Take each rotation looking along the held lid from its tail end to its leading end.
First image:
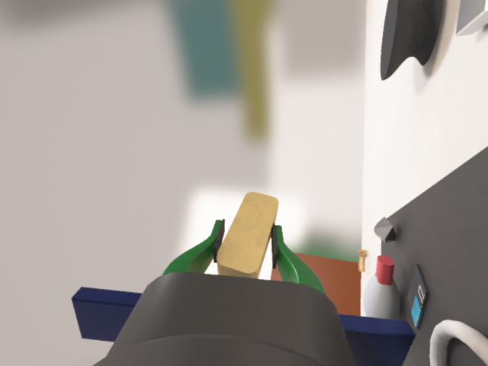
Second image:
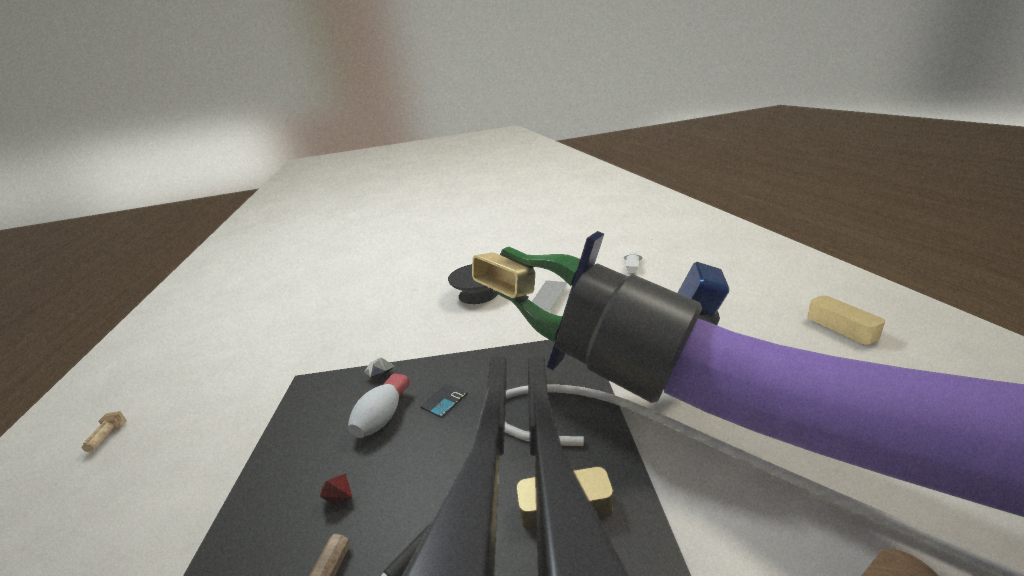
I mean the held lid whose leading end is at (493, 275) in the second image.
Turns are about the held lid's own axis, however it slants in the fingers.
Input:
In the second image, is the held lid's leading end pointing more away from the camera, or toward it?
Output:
toward
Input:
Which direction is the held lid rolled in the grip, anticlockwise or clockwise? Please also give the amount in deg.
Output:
13° clockwise
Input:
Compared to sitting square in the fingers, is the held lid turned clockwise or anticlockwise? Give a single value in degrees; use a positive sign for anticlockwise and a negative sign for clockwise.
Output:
-13
